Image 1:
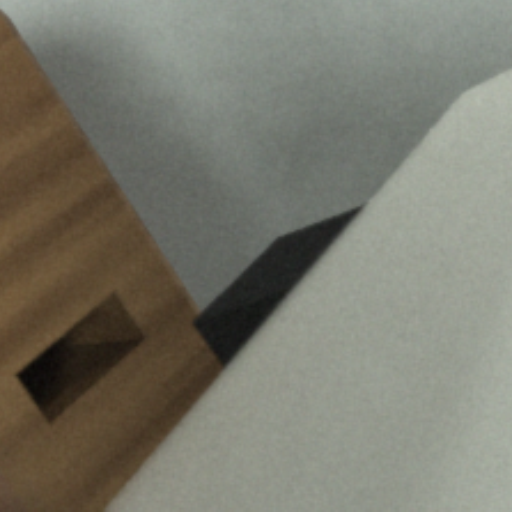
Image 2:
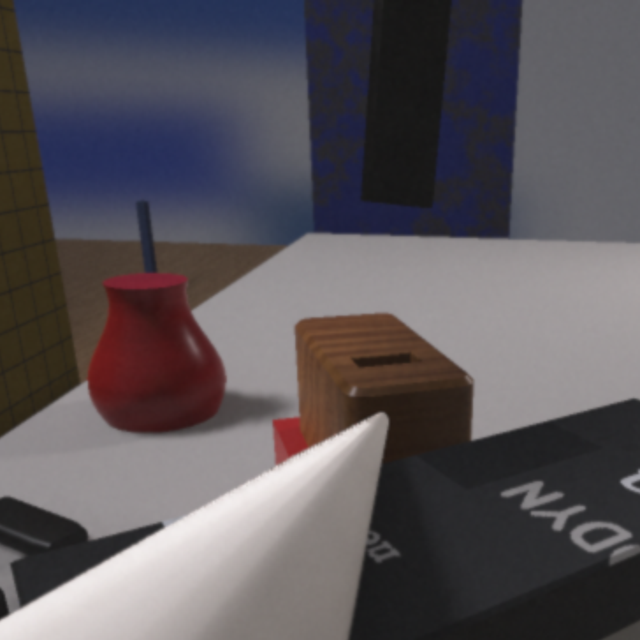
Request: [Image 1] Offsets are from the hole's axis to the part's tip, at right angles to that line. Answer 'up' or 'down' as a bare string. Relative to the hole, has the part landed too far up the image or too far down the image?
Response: up
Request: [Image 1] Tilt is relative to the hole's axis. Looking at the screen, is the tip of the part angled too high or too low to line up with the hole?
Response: Too low
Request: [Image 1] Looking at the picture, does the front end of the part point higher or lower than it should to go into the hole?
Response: lower
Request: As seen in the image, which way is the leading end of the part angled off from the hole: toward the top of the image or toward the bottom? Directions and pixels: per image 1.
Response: bottom
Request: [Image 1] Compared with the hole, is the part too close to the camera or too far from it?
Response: Too far
